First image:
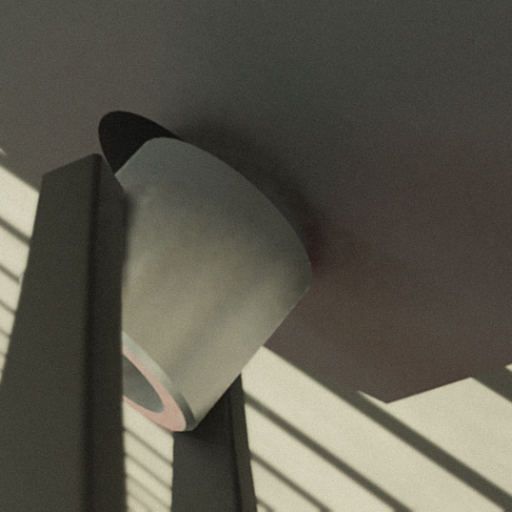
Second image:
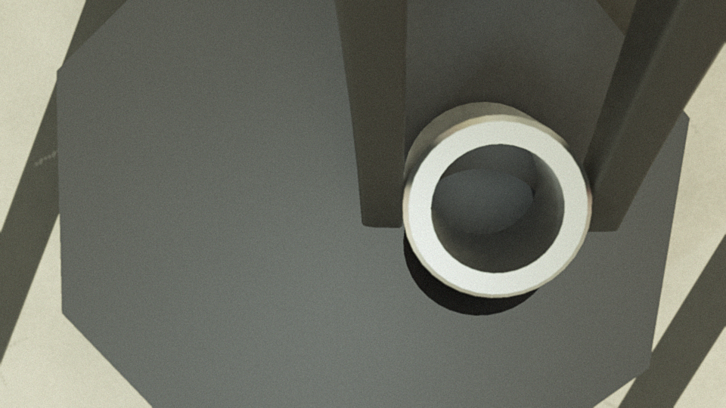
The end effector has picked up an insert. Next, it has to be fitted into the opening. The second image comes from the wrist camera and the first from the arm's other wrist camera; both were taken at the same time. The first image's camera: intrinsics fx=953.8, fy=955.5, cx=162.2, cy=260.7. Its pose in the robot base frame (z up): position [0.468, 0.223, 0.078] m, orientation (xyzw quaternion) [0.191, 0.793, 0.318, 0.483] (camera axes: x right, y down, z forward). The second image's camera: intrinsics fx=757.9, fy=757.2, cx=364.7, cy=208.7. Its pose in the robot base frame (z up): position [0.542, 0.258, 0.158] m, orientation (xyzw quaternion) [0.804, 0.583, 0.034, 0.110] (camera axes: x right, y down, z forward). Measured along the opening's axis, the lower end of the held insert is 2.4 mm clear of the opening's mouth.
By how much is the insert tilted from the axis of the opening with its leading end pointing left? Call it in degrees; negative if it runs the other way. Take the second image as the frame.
+1

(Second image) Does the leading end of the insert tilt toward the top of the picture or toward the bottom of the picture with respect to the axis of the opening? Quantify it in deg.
0 degrees

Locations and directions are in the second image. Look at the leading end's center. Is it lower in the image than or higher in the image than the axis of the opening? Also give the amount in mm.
Higher, 11.7 mm
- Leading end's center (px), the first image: (222, 220)
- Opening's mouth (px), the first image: (174, 190)
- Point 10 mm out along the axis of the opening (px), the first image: (123, 243)
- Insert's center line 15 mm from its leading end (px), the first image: (142, 310)
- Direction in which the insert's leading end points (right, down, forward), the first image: [0.64, -0.70, 0.32]
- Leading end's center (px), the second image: (481, 180)
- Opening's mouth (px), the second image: (479, 243)
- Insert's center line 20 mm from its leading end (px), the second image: (495, 206)
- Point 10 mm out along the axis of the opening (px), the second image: (483, 260)
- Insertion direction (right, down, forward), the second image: [0.07, -0.22, 0.97]
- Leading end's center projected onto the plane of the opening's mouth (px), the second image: (480, 178)
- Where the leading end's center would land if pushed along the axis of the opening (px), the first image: (235, 207)

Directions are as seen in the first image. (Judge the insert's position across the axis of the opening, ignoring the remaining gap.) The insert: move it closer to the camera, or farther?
Farther

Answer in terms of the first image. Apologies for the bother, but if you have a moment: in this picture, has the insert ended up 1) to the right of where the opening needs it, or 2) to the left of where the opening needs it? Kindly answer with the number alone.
1
